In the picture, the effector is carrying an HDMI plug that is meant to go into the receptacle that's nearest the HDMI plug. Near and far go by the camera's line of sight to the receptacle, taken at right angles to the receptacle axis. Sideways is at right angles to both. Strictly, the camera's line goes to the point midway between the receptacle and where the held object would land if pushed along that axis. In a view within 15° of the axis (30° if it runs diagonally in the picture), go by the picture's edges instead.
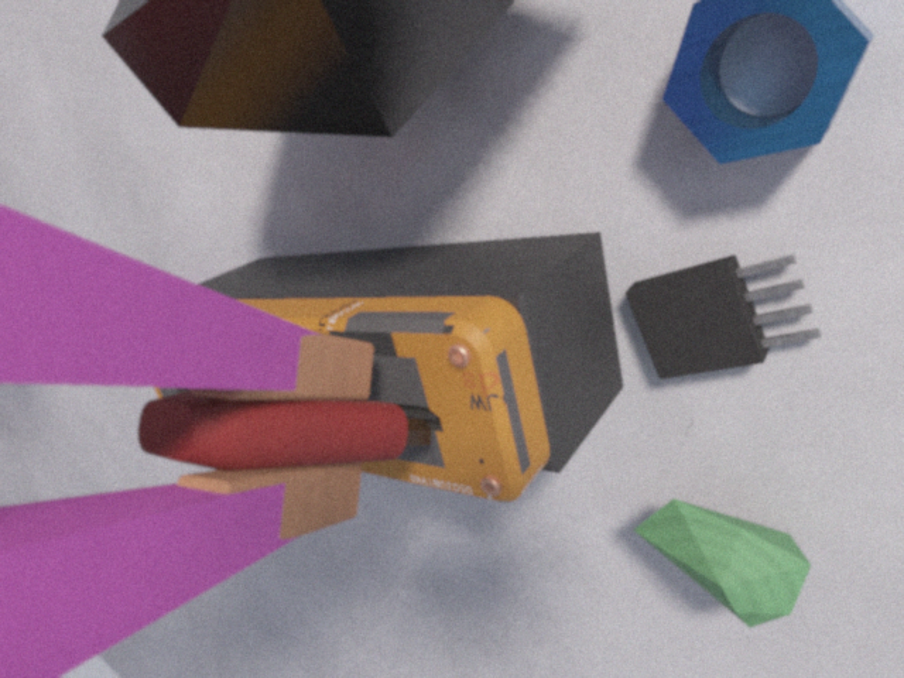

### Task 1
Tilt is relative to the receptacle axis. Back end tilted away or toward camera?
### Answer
toward

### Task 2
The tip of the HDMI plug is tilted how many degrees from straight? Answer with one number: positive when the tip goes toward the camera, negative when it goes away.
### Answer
-18°

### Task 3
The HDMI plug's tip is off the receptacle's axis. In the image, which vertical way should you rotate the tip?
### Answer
Up

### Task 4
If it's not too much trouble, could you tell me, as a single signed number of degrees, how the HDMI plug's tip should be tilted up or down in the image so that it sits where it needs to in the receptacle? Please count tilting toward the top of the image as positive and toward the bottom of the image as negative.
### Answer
+25°

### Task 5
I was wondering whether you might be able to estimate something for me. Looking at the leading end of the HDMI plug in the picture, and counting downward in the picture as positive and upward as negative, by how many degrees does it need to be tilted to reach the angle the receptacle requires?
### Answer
-25°

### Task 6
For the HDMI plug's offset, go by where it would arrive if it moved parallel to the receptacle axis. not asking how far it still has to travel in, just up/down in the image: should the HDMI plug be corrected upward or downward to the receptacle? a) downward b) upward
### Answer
b

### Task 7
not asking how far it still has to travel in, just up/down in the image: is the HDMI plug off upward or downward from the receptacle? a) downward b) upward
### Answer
a

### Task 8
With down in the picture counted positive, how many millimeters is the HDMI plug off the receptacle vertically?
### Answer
0.8 mm
